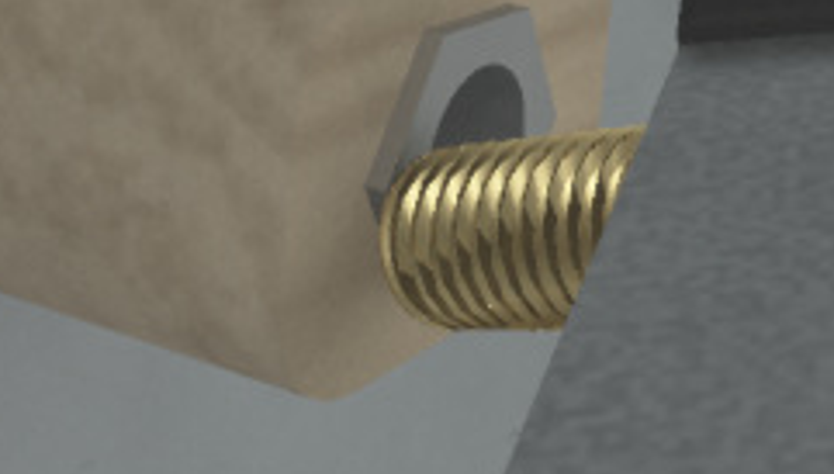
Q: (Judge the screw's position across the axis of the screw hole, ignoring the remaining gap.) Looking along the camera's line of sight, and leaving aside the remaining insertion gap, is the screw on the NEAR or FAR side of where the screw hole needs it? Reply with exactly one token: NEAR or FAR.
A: NEAR
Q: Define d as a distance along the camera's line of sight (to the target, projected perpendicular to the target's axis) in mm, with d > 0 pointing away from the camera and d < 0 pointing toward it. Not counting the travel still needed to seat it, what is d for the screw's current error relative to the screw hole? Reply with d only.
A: -6
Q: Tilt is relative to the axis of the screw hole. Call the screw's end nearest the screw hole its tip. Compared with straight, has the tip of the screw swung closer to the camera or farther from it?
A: farther
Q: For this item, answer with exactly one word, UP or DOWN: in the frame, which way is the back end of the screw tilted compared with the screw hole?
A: UP
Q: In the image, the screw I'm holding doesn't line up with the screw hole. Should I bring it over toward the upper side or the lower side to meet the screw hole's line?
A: upper
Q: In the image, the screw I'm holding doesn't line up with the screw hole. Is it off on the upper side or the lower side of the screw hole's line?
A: lower
